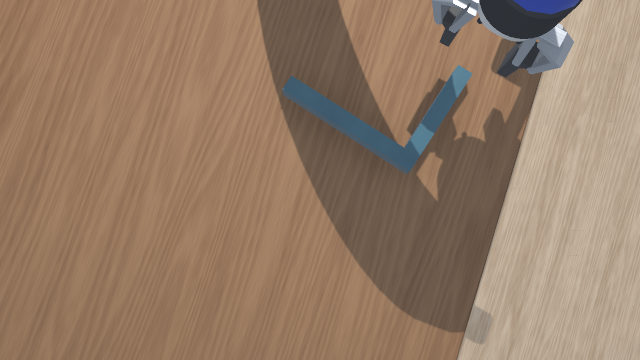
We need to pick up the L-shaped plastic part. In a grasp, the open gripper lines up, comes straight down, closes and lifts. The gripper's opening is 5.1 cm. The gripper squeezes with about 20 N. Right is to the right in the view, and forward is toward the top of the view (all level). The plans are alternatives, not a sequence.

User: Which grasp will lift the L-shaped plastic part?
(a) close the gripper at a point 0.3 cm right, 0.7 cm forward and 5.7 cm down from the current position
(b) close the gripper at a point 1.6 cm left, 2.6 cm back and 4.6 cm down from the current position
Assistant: (b)
